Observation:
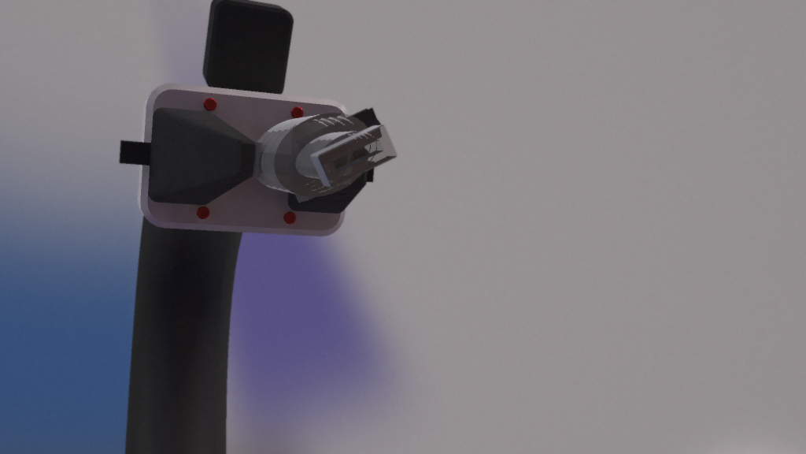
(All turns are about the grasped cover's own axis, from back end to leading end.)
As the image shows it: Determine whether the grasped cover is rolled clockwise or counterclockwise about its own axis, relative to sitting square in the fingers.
counterclockwise

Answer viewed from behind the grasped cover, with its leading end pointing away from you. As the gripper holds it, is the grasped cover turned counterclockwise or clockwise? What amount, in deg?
clockwise, 29.1°

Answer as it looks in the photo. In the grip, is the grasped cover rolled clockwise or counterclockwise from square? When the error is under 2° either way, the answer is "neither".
counterclockwise

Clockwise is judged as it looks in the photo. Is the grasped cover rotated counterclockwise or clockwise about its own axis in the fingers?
counterclockwise
